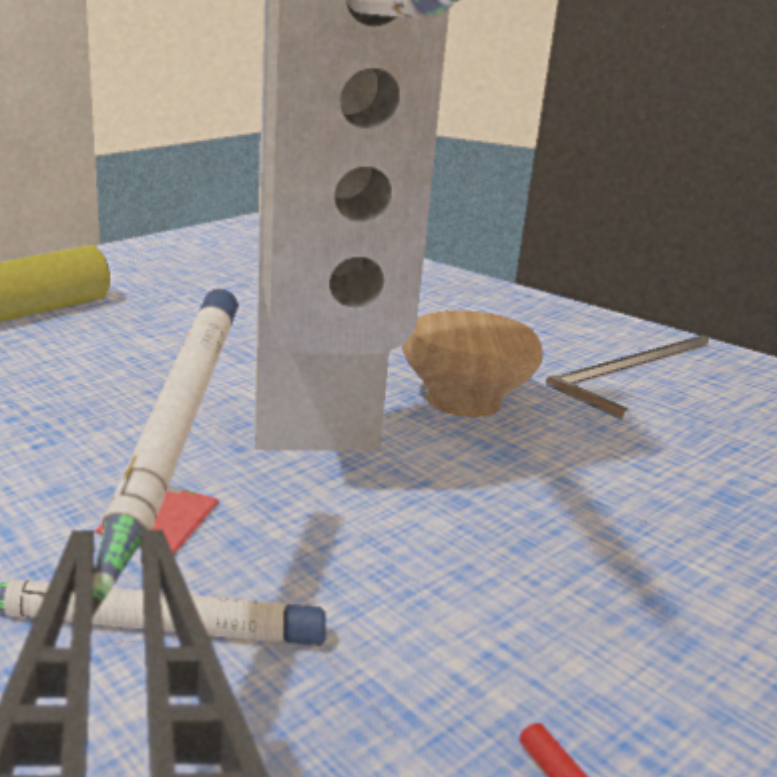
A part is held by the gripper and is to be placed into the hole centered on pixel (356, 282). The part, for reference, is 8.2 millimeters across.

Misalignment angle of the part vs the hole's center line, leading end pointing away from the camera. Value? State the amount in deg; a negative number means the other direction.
-8

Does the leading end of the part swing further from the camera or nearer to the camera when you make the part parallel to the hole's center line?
further

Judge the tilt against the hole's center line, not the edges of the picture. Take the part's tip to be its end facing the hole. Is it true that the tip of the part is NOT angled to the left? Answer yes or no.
yes

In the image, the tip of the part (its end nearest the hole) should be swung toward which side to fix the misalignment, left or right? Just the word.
left
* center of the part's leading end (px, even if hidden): (222, 301)
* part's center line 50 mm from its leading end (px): (161, 443)
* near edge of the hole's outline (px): (350, 257)
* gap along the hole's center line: 14.9 mm
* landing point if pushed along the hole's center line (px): (221, 280)
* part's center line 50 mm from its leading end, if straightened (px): (228, 398)
